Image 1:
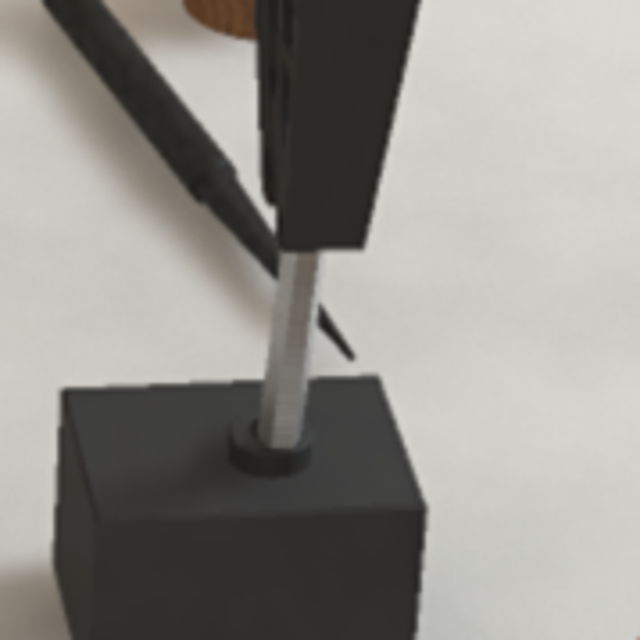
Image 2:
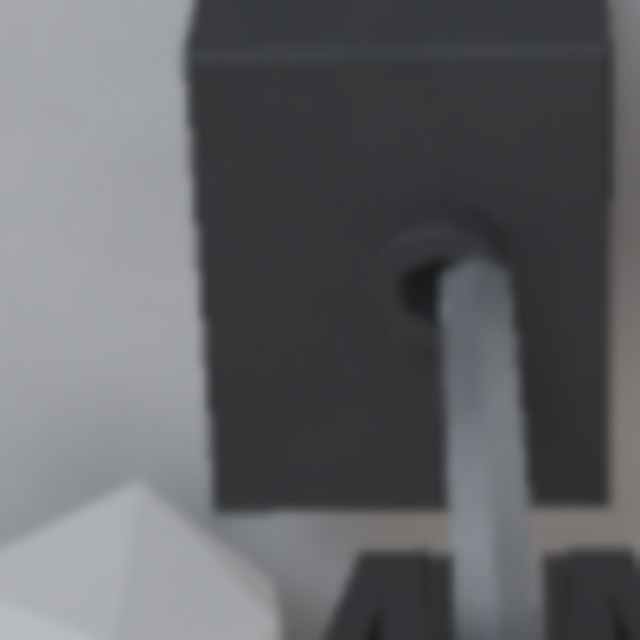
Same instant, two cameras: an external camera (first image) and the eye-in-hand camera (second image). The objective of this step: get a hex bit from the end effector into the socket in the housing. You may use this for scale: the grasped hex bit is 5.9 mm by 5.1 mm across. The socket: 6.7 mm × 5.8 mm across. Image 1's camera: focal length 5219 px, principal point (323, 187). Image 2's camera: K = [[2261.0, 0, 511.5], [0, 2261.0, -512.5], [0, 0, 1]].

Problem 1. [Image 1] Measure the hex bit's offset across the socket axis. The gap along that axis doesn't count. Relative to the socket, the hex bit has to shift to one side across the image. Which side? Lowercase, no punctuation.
left
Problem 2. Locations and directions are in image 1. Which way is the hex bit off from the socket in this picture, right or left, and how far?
Right, 1.1 mm
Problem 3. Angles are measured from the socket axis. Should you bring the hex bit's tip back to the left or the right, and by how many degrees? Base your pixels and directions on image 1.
The right, 3°
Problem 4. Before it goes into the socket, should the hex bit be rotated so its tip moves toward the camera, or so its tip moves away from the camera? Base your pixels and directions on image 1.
It should be rotated so its tip moves toward the camera.
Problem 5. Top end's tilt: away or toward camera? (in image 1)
toward
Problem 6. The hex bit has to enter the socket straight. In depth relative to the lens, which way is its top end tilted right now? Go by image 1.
Toward the lens
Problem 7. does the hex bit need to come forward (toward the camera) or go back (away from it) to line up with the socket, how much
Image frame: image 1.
back, 2.7 mm
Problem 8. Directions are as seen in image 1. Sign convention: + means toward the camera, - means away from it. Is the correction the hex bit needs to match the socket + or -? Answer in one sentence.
The correction is -.
